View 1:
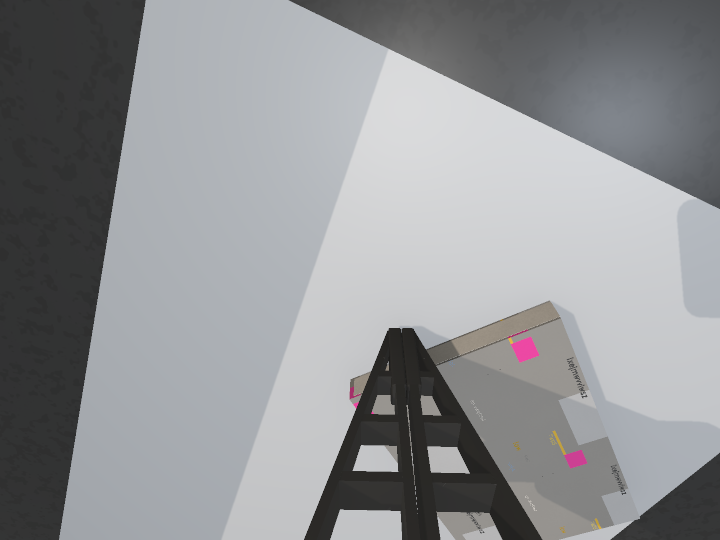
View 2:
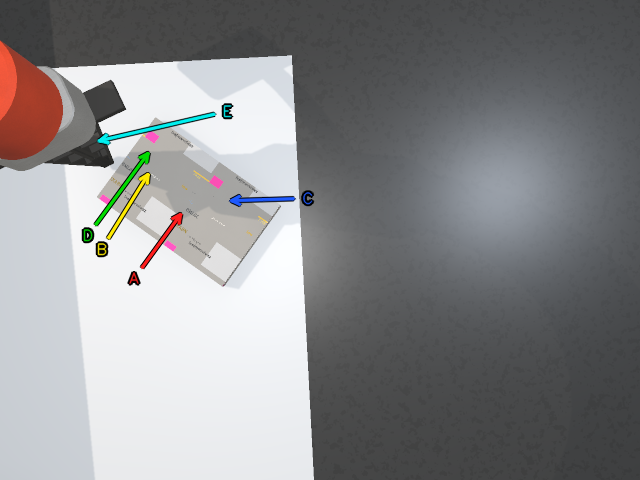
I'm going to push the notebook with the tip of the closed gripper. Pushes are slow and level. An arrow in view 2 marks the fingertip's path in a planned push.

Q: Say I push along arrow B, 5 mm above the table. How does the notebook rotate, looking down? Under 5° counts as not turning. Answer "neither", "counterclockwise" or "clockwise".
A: clockwise
